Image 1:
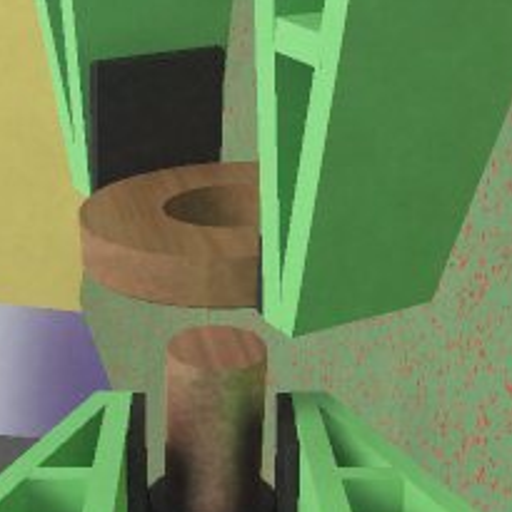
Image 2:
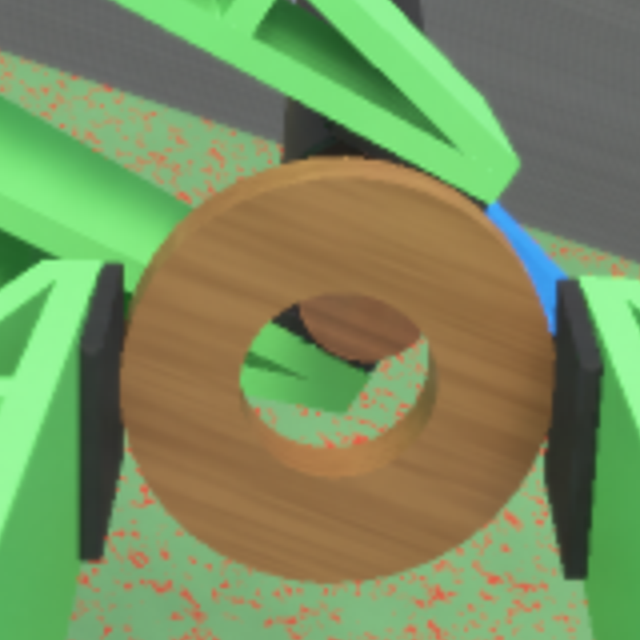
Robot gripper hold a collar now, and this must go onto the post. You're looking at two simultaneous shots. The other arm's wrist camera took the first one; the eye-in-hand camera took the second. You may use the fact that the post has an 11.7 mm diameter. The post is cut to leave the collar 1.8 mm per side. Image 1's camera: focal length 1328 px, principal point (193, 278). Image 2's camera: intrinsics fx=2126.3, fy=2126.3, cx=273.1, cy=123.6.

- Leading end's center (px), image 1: (234, 252)
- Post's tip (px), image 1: (217, 347)
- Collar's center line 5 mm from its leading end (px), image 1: (232, 209)
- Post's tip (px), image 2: (367, 298)
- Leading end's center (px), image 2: (333, 358)
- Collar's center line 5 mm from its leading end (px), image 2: (338, 383)
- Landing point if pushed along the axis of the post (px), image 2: (333, 296)
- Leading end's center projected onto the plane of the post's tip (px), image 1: (230, 357)
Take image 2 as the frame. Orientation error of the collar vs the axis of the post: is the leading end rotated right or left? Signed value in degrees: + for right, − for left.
-5
